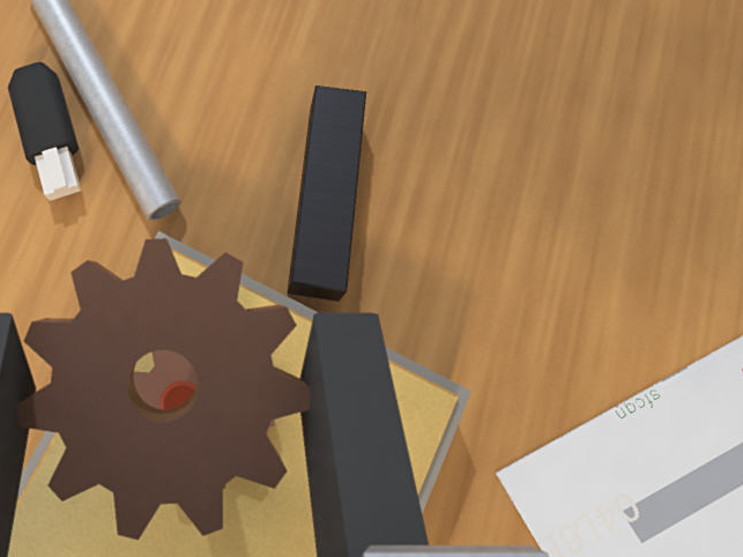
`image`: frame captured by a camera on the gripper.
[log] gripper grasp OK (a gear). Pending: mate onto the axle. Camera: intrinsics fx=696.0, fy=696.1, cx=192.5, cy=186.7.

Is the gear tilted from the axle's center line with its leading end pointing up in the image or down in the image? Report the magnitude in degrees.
11° up
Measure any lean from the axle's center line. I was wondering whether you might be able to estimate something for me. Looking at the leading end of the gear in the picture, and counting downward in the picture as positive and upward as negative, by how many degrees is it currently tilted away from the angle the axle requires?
-11°
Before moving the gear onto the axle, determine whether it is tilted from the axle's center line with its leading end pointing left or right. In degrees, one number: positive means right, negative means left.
-4
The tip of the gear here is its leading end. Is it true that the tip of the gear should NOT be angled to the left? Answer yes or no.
yes
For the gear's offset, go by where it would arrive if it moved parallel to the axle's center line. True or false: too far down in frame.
False
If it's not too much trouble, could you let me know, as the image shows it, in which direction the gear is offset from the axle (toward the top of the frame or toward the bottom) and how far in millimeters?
Toward the top of the frame, 3.4 mm
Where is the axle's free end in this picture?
(182, 404)
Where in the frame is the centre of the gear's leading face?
(165, 376)
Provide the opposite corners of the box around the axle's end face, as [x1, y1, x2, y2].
[163, 385, 200, 424]
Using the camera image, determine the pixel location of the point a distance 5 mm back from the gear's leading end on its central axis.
(164, 381)
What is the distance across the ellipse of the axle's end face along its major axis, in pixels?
39
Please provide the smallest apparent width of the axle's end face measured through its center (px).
37
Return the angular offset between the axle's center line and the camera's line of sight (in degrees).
5
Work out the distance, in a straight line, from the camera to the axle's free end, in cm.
14.5 cm
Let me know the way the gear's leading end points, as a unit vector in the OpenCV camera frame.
[0.00, 0.13, 0.99]
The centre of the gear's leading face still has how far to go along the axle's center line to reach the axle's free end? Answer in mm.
Unclear when looking along the axis: probably 23 to 38 mm. A side view would settle it.
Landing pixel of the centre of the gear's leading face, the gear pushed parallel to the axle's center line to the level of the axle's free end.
(182, 386)
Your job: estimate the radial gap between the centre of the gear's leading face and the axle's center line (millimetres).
3.4
